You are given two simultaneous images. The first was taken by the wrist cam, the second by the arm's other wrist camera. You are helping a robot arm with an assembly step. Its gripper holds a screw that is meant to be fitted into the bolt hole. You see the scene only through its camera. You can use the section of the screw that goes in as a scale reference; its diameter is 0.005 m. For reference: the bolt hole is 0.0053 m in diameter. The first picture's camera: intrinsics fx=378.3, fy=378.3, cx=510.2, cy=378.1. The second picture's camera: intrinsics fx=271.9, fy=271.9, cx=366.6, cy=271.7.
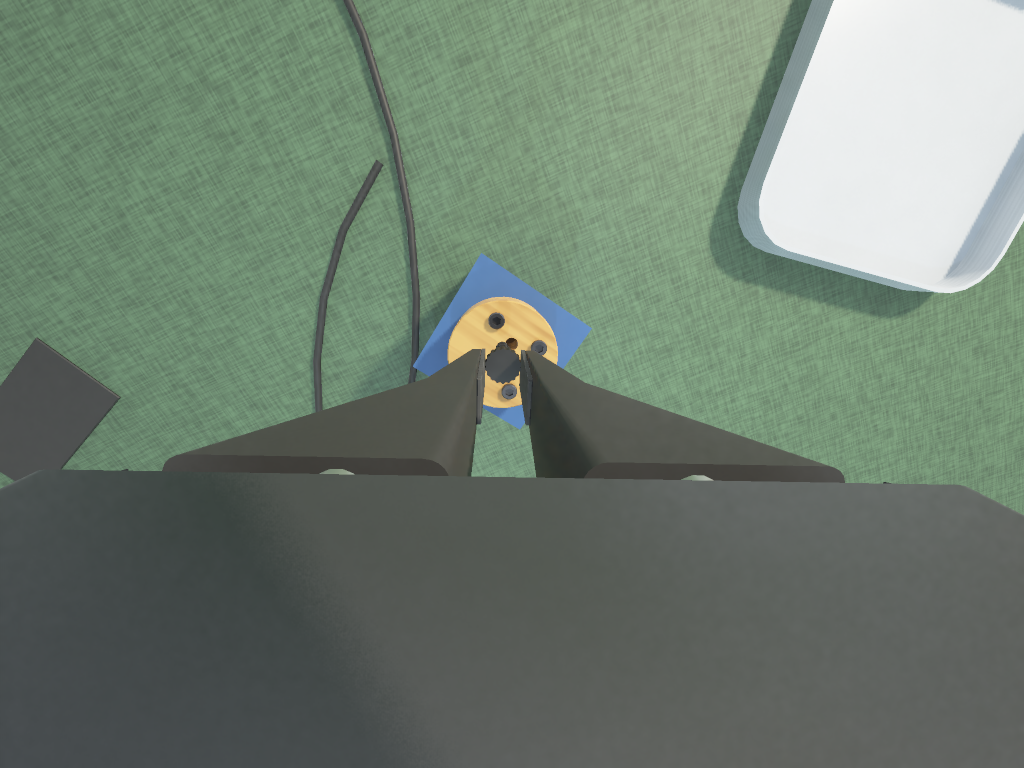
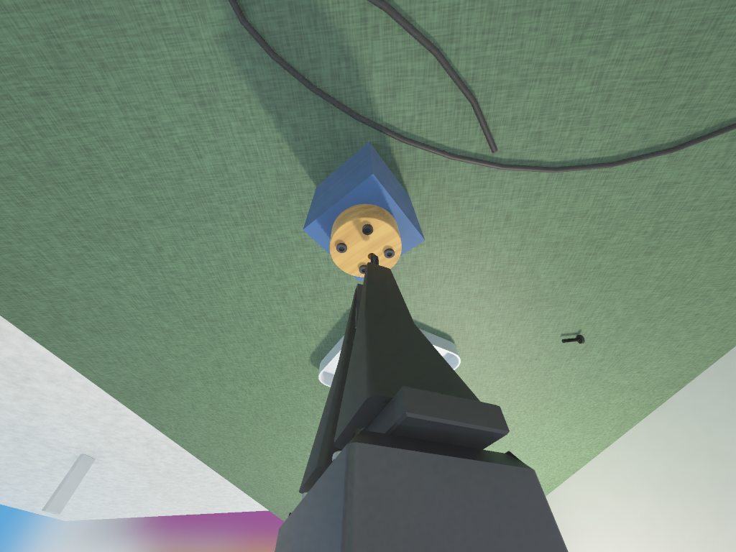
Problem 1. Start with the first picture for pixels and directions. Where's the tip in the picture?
(502, 347)

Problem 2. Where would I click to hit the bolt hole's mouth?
(511, 344)

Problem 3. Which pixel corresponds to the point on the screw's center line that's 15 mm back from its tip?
(502, 357)

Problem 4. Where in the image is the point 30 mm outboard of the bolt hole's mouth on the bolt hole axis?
(515, 362)

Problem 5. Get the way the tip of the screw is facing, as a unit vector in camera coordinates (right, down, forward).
[-0.03, -0.32, 0.95]

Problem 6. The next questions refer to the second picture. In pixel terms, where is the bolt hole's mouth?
(371, 256)

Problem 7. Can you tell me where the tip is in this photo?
(374, 258)

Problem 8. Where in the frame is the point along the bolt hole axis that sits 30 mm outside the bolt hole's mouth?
(373, 287)

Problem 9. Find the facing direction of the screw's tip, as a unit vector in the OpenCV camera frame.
[0.00, -0.61, 0.79]

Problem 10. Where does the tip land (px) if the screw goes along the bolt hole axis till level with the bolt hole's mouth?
(374, 251)

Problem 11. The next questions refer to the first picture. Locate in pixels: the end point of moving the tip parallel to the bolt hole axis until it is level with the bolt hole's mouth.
(501, 343)

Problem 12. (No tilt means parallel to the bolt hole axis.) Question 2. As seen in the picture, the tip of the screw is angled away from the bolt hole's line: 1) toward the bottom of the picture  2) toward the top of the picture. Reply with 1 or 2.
2

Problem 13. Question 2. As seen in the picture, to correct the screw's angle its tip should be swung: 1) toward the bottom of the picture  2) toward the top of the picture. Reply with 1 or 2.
1

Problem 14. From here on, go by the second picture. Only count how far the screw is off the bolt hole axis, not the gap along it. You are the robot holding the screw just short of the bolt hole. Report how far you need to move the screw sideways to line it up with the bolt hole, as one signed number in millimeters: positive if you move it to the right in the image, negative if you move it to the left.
-1.7 mm

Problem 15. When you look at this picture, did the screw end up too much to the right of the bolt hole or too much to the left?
right
